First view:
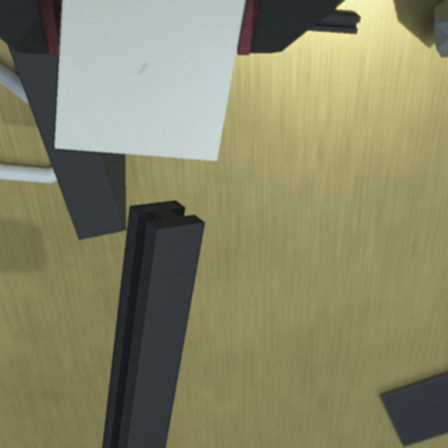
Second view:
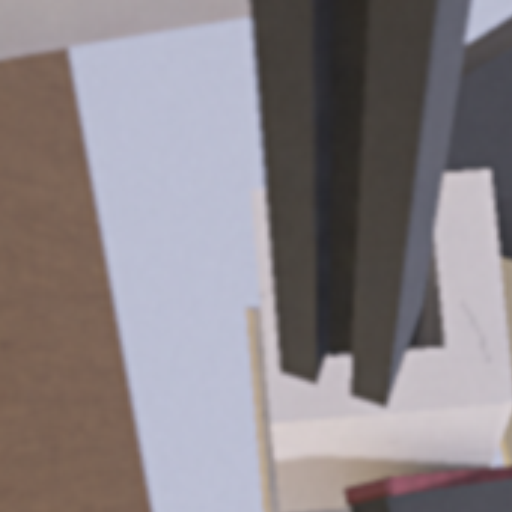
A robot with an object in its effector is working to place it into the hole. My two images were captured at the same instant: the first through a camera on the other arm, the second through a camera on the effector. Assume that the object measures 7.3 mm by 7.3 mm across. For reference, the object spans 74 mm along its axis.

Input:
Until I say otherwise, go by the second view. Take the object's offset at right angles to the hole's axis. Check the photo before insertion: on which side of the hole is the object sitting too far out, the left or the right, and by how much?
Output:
The left, 1.8 mm
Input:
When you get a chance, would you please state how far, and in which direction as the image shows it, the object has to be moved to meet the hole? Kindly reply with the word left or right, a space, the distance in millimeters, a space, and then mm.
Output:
right 1.8 mm
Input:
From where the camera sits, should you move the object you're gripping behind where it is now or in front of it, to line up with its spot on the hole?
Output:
Behind
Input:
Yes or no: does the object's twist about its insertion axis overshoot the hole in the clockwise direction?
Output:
Yes
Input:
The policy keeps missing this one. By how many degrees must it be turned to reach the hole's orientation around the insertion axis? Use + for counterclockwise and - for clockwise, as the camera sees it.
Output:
24°
